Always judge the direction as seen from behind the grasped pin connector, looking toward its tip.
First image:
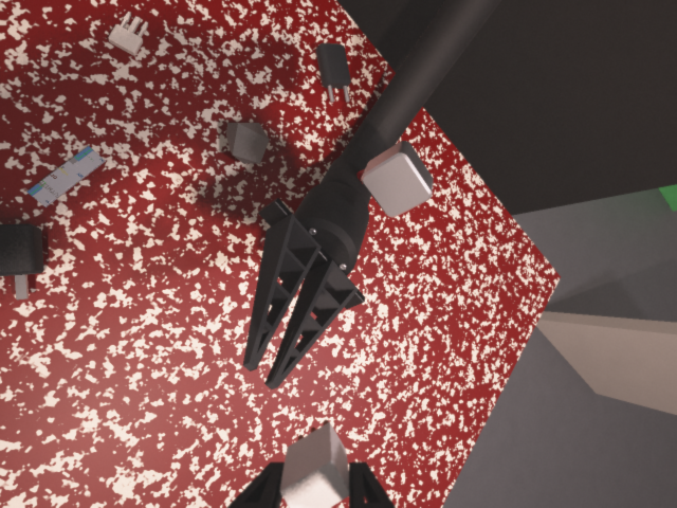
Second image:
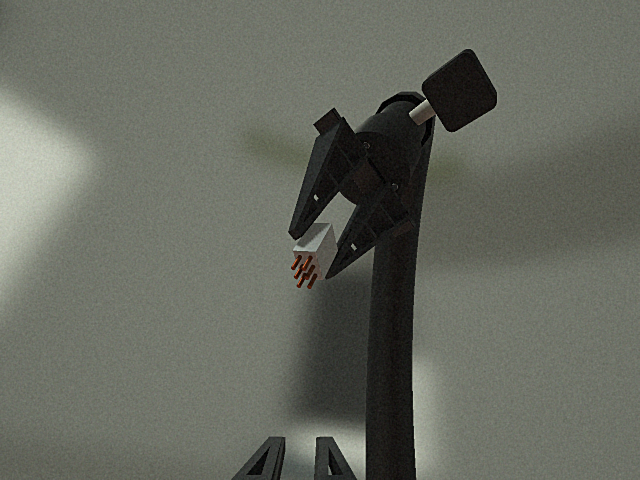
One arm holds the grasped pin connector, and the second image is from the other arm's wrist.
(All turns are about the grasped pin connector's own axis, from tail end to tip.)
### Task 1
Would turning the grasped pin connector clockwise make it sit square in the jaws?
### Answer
Yes
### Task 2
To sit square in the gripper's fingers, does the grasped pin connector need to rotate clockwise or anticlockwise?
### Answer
Clockwise
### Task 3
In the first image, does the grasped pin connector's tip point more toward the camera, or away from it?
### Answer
Away
